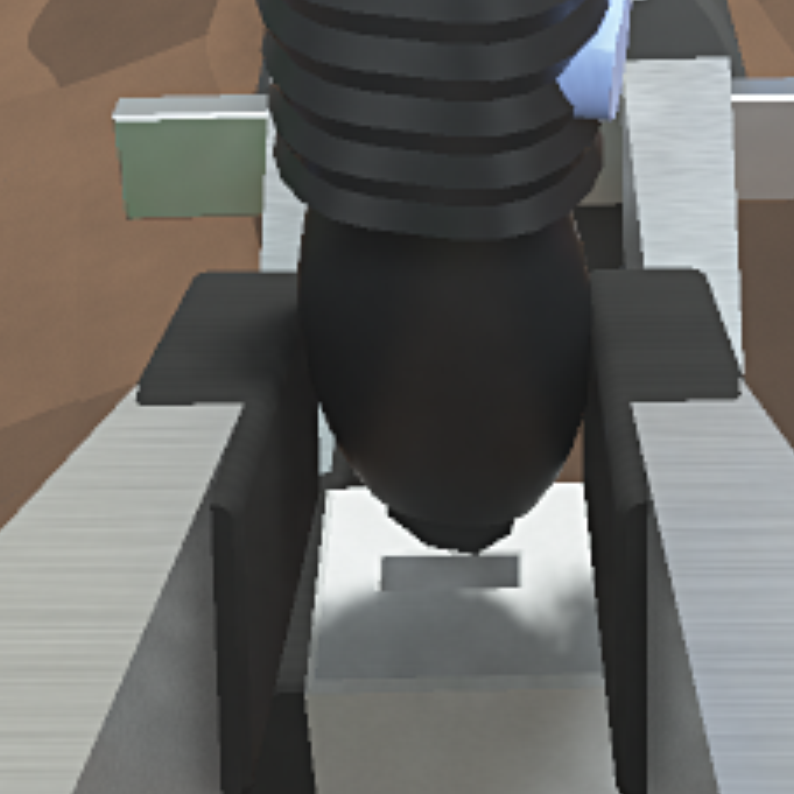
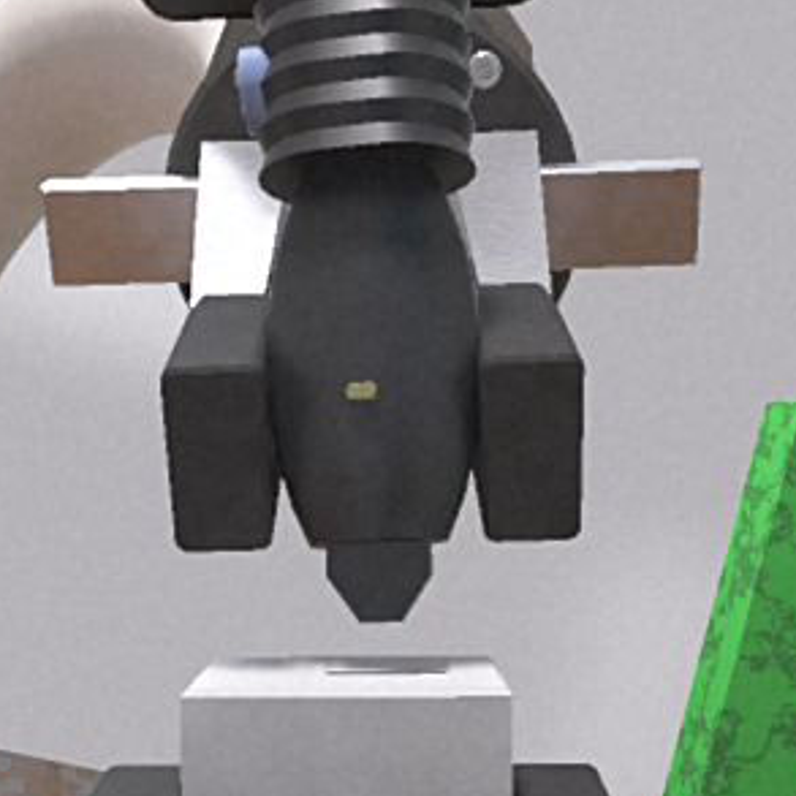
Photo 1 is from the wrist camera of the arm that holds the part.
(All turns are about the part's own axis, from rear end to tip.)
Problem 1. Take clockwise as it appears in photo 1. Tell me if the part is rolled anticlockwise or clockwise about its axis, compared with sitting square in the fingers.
clockwise
